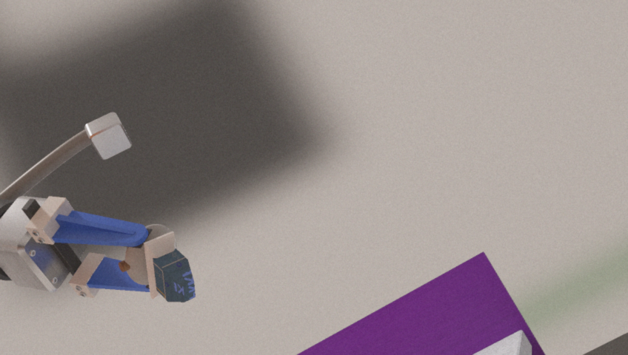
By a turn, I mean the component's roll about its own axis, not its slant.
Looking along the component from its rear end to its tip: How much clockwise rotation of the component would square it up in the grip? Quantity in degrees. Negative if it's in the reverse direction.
+19
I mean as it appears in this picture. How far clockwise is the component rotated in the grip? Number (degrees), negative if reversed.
+19
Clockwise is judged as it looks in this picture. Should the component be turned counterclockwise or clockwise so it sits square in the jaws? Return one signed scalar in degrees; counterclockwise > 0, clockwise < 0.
+19
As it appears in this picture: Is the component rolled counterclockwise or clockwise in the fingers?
clockwise
